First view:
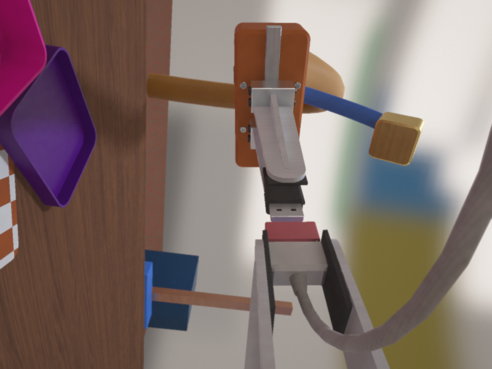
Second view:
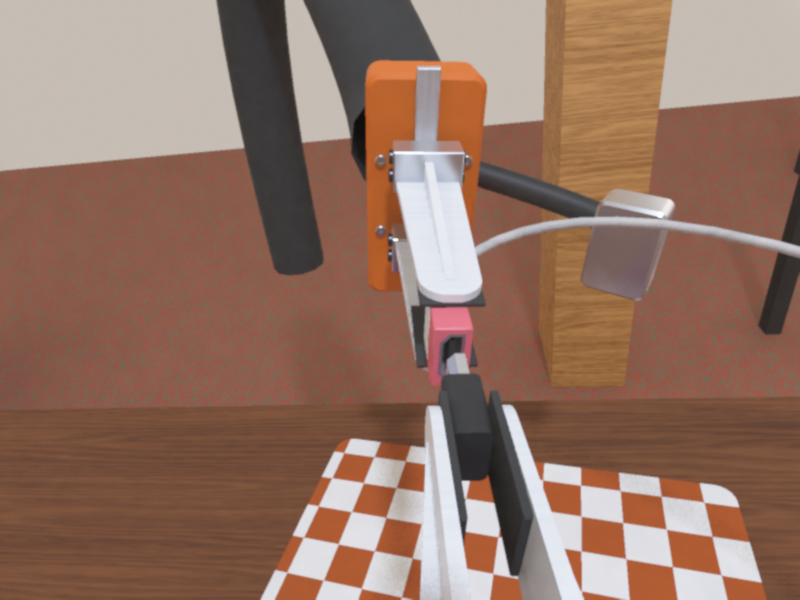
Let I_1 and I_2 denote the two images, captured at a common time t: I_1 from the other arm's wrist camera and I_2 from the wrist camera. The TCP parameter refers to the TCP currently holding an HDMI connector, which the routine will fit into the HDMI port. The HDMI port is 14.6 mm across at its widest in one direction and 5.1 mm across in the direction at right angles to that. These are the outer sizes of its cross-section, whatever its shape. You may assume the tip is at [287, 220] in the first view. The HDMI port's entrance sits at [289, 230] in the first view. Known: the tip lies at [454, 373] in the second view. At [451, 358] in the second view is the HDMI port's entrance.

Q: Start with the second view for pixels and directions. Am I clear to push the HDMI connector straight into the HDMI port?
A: Yes. It's lined up and straight, so push it straight in.
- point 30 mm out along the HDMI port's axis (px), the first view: [281, 188]
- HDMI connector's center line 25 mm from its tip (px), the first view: [280, 186]
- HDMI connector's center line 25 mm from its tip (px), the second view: [468, 446]
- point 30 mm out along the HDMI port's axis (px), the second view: [467, 441]
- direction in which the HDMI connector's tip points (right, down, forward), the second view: [-0.04, -0.54, 0.84]
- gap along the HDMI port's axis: 6 mm
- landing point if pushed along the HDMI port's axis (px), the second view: [451, 358]
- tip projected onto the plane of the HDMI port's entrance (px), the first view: [289, 230]
